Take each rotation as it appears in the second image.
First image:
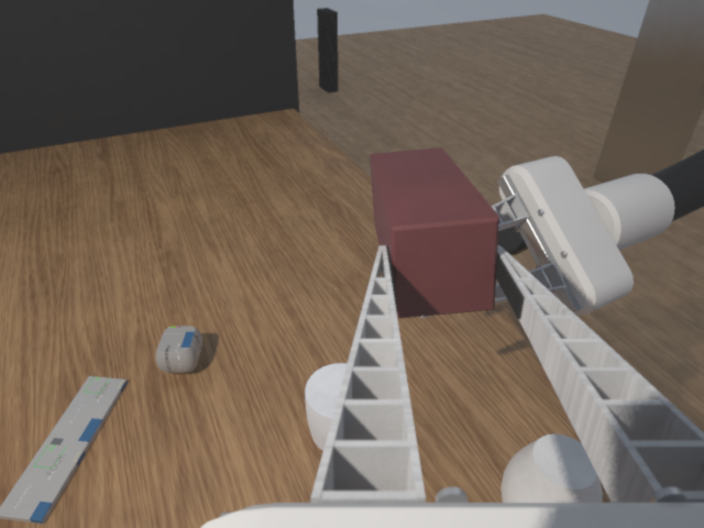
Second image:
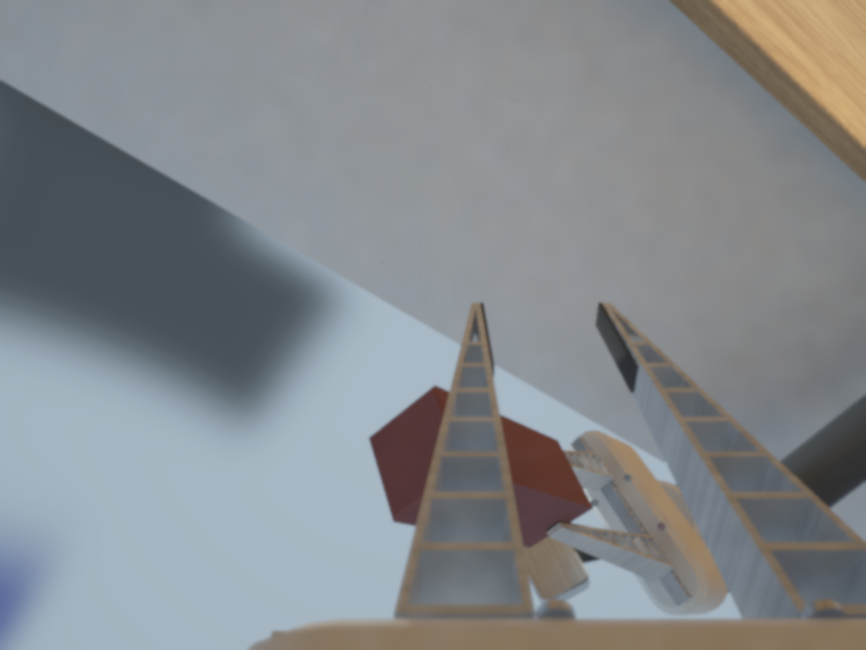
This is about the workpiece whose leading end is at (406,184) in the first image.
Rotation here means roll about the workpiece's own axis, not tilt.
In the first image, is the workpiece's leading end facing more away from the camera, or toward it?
Away
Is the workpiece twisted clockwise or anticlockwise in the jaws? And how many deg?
Clockwise, 5°
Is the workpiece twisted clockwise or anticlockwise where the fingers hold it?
Clockwise
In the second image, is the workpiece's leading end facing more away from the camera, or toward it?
Toward
